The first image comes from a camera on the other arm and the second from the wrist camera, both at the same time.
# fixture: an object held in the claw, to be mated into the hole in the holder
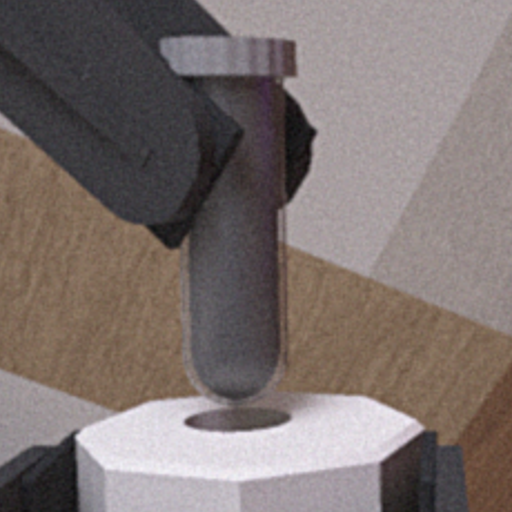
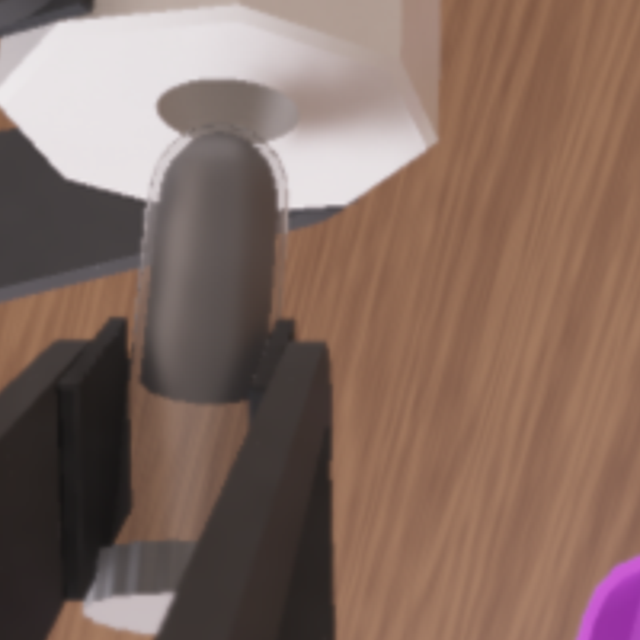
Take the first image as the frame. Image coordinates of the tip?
(237, 403)
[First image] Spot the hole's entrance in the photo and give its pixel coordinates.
(238, 419)
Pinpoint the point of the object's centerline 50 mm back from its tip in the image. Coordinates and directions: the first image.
(229, 66)
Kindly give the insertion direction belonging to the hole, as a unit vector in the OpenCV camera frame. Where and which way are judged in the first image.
[0.00, 0.99, 0.13]
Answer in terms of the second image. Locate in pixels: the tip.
(224, 132)
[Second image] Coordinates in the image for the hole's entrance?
(227, 112)
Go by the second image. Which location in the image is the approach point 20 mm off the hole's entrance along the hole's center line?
(213, 275)
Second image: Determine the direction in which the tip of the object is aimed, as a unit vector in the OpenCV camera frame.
[0.02, -0.88, 0.48]
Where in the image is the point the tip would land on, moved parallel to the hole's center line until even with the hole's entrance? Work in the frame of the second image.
(226, 112)
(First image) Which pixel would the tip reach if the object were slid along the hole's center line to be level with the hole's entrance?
(237, 419)
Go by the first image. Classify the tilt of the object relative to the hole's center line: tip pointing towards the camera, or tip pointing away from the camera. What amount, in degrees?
0°
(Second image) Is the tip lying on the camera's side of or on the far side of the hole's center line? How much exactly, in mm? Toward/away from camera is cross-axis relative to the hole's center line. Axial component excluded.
Far side, 0.1 mm
